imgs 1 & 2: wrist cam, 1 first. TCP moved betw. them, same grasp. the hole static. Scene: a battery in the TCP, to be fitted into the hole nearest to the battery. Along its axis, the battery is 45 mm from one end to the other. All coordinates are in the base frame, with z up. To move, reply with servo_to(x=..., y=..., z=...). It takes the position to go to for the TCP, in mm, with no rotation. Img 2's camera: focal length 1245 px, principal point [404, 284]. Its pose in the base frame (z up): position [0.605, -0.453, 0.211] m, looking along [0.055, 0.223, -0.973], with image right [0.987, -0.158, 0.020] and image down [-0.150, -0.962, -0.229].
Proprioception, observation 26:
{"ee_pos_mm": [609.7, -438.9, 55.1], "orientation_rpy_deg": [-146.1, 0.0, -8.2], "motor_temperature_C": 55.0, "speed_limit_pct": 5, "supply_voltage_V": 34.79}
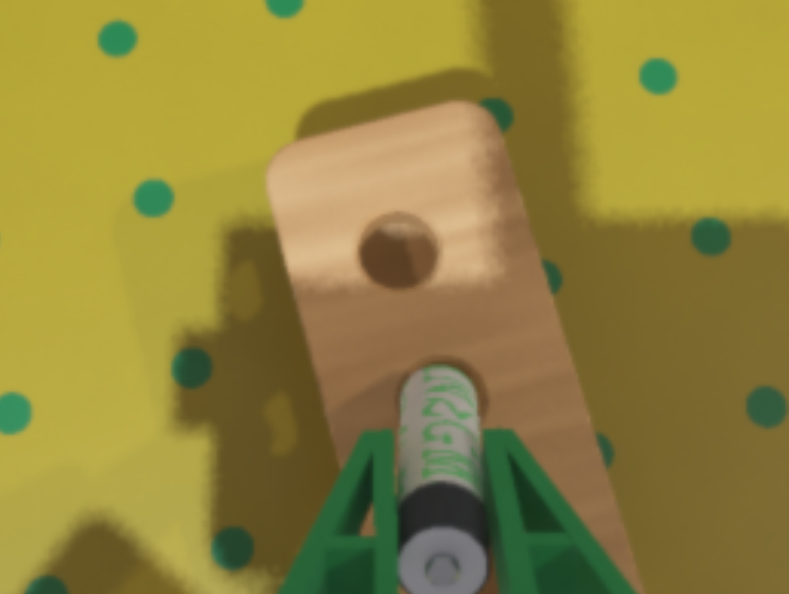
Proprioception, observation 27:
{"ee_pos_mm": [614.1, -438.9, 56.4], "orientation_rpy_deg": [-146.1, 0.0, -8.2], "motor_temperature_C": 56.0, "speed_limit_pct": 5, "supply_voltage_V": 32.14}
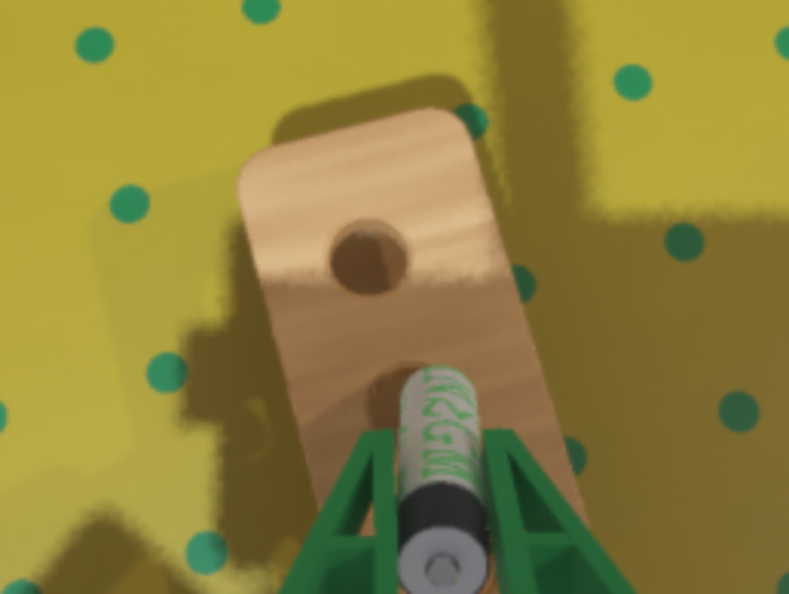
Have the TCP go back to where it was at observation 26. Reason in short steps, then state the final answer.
Now at [614.1, -438.9, 56.4]
Move by [-4.4, 0.0, -1.3]
x: 614.1 - 4.4 = 609.7
y: -438.9 + 0.0 = -438.9
z: 56.4 - 1.3 = 55.1
Answer: servo_to(x=609.7, y=-438.9, z=55.1)
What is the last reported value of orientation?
[-146.1, 0.0, -8.2]
